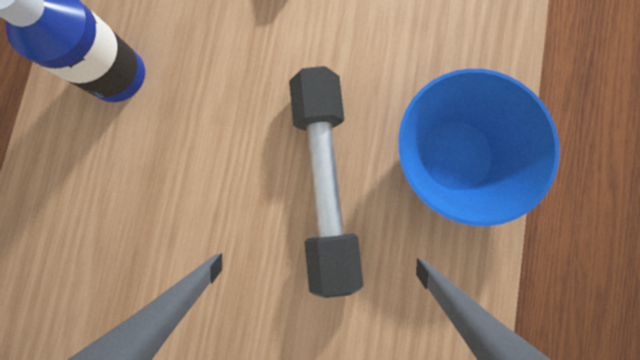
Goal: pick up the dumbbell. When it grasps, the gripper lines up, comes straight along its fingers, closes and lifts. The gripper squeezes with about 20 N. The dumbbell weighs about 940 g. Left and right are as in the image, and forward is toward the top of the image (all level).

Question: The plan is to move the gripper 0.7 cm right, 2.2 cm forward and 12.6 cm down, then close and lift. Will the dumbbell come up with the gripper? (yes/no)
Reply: no

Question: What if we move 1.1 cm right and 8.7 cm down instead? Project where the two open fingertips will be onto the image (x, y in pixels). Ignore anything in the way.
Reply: (270, 248) and (398, 251)

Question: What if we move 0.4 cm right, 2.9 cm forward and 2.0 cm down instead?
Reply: (240, 205) and (411, 209)

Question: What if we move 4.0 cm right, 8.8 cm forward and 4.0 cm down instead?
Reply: (306, 114) and (456, 117)

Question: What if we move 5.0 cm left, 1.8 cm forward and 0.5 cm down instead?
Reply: (129, 223) and (315, 228)
